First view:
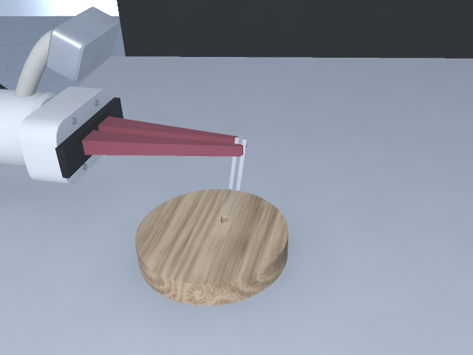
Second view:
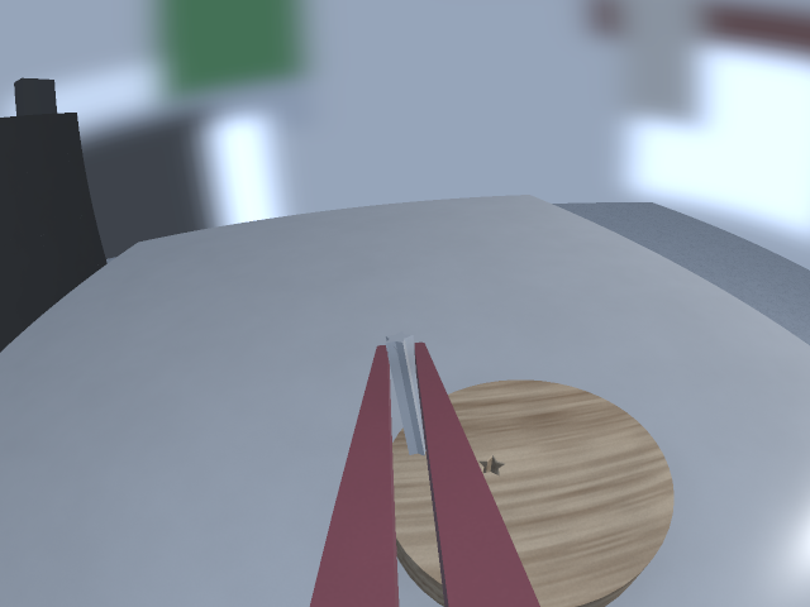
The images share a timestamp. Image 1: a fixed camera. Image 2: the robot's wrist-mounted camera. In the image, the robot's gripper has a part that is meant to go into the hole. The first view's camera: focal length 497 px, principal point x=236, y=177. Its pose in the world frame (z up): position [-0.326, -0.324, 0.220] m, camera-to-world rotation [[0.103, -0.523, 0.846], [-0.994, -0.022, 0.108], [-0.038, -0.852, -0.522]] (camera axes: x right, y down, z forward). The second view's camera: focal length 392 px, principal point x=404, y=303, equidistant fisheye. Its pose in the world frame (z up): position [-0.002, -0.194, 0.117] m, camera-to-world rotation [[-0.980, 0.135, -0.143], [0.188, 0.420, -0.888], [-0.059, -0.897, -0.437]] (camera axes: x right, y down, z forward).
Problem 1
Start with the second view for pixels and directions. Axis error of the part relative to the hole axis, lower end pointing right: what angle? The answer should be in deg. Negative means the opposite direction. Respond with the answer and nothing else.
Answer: 7
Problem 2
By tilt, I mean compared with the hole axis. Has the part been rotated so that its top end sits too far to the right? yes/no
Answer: no
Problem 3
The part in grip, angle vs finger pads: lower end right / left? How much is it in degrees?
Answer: right, 6°
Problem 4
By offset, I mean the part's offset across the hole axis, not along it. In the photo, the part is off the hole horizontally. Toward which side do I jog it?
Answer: The right side
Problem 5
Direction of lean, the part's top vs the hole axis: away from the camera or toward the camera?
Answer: away
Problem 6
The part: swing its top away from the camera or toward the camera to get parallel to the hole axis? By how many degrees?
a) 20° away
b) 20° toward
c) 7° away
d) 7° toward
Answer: d
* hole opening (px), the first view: x=223, y=219
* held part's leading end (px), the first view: x=234, y=188
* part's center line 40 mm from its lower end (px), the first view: x=241, y=139
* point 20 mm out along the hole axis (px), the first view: x=222, y=195
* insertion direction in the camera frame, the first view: [0.04, 0.85, 0.52]
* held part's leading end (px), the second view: x=419, y=448
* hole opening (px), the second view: x=491, y=465
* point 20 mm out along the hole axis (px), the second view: x=496, y=425
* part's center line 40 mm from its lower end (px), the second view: x=398, y=340
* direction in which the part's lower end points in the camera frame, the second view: [0.17, 0.93, 0.31]
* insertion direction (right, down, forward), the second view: [0.06, 0.90, 0.44]
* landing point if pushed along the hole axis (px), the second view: x=420, y=468
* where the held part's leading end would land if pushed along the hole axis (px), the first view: x=235, y=200
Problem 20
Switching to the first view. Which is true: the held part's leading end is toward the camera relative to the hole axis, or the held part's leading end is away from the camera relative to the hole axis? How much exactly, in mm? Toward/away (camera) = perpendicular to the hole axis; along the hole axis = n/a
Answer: away, 22.9 mm
